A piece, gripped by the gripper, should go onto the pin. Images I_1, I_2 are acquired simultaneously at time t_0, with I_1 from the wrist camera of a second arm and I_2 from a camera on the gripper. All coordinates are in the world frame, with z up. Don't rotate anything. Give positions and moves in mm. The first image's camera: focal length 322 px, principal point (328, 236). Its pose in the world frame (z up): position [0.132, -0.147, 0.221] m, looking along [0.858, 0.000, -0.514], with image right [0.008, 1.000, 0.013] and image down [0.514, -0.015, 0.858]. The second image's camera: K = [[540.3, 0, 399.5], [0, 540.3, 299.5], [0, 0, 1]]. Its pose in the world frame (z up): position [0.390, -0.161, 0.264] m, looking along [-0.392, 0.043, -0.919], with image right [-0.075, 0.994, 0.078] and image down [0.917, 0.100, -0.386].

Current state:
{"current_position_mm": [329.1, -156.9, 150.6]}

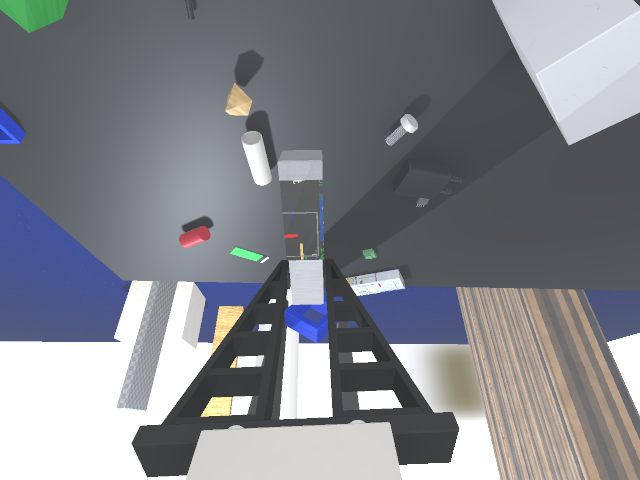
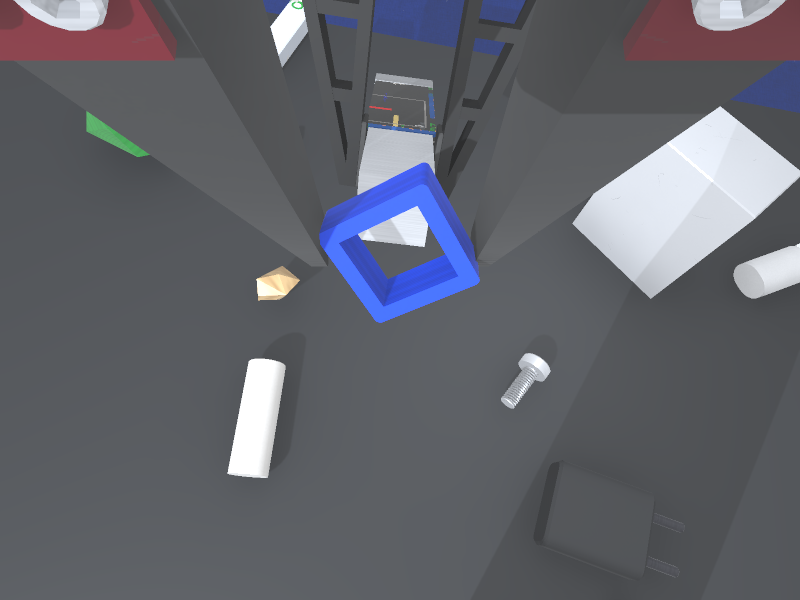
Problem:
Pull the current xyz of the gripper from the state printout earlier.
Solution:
[329.1, -156.9, 150.6]
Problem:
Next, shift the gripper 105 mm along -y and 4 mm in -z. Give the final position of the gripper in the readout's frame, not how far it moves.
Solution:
[329.1, -261.9, 146.6]
